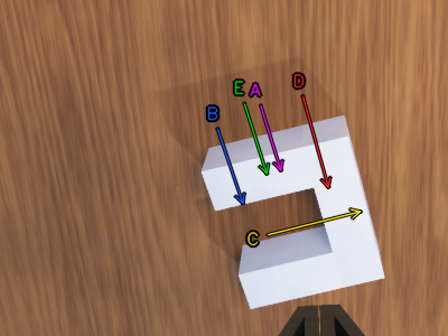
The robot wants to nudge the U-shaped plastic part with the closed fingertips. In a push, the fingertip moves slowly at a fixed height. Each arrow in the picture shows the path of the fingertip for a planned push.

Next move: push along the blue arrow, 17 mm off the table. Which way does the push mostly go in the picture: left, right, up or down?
down

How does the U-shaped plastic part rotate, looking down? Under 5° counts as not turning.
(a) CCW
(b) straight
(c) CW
a
